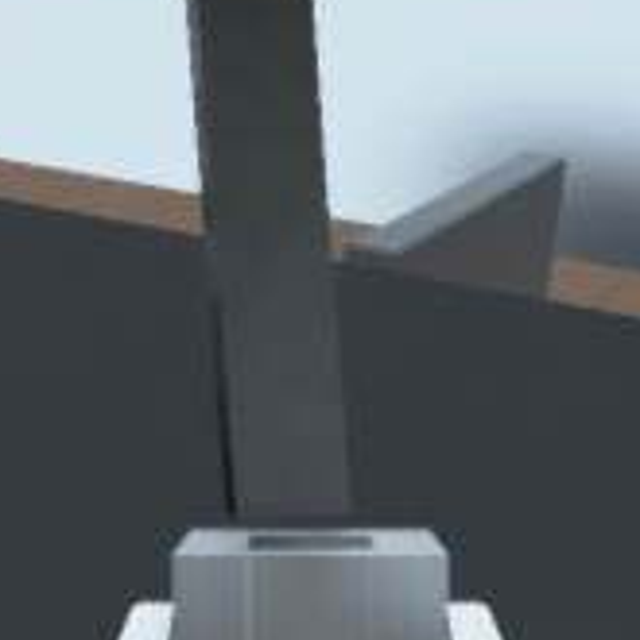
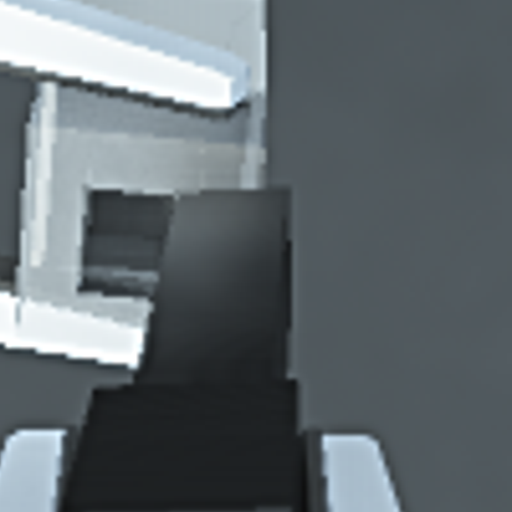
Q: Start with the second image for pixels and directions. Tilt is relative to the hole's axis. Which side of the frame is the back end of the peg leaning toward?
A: Left
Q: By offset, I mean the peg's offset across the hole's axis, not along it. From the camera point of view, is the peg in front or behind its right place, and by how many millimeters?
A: In front, 1.8 mm
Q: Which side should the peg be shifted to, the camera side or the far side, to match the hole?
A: The far side, 1.8 mm.
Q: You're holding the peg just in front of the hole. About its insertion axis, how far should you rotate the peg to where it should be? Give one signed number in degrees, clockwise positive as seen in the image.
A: +9°
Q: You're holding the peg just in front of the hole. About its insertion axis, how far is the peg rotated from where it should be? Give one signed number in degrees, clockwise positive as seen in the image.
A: -9°
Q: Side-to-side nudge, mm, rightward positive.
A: -8.3 mm
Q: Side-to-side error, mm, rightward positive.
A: 8.3 mm
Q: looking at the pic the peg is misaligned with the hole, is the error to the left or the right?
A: to the right
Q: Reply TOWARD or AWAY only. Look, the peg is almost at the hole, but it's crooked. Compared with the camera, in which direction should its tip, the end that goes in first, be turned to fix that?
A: TOWARD
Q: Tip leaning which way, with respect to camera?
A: Away from the camera.
